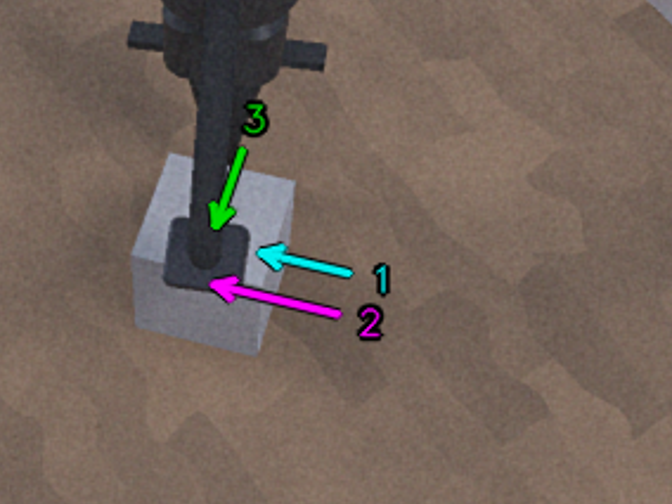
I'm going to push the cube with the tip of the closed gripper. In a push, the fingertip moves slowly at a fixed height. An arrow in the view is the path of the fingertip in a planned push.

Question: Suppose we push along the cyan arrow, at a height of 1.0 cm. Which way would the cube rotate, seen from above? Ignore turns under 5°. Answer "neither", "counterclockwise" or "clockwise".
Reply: counterclockwise

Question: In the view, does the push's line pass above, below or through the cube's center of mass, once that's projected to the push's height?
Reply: Above it

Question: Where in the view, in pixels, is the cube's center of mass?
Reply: (213, 256)

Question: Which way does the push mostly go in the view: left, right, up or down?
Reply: left

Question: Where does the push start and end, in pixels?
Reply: From (348, 273) to (261, 253)
